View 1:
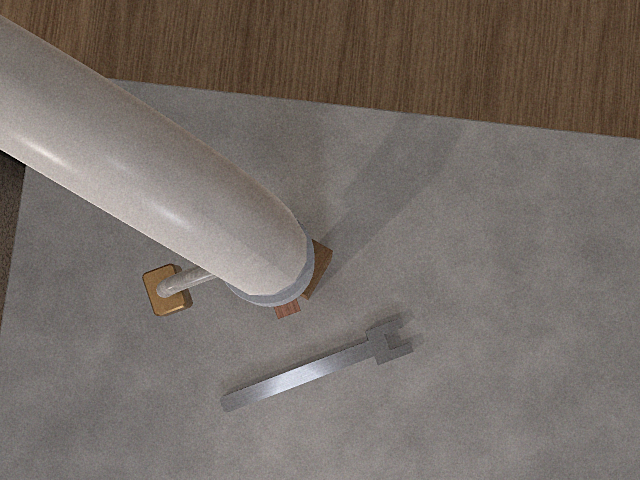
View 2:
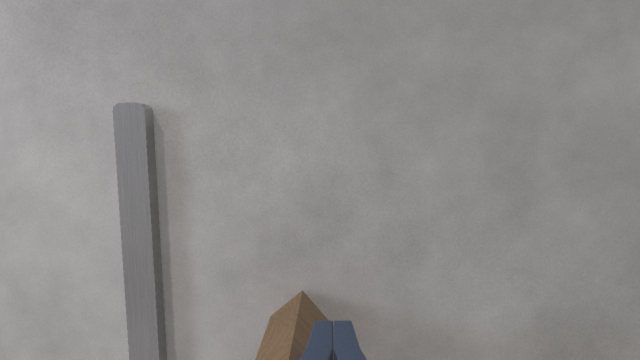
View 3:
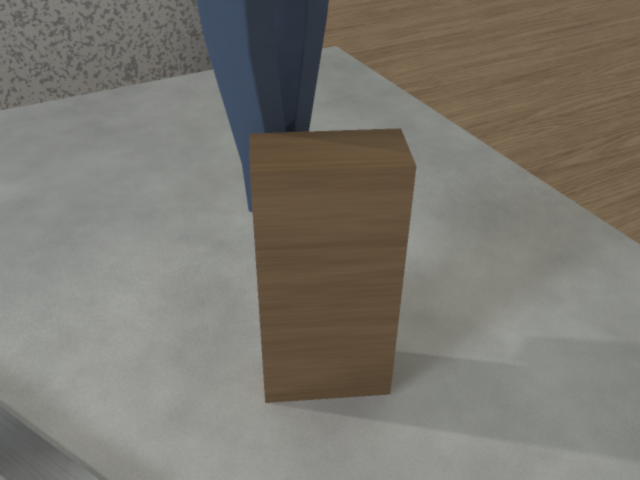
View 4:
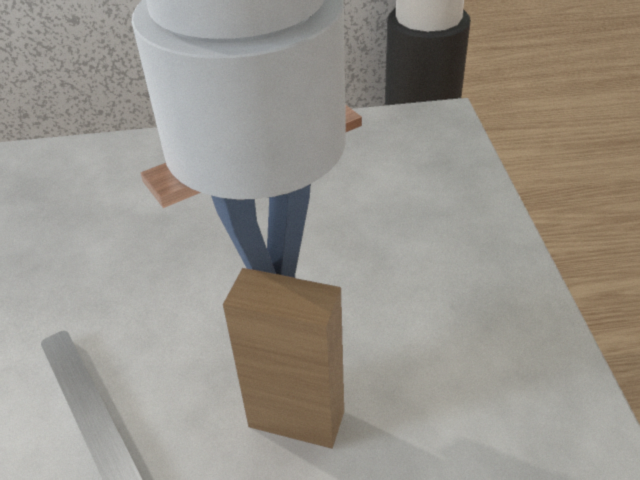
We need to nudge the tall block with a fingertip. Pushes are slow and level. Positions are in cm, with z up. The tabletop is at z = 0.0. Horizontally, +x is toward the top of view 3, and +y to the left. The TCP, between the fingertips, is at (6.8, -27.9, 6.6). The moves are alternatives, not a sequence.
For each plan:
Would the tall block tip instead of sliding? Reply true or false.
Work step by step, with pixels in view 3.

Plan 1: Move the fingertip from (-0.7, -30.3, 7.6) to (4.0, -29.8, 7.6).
Center of mass: (327, 277)
Path: (343, 326) to (326, 230)
The push is 7.6 cm up, and the edge of the base is 1.2 cm past the center of mass.
Tipping takes table friction over about 0.2, and most tables have more.
Answer: true

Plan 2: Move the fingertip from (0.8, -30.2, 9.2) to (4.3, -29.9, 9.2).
Center of mass: (327, 277)
Path: (342, 248) to (330, 184)
The push is 9.2 cm up, and the edge of the base is 1.3 cm past the center of mass.
Tipping takes table friction over about 0.1, and most tables have more.
Answer: true
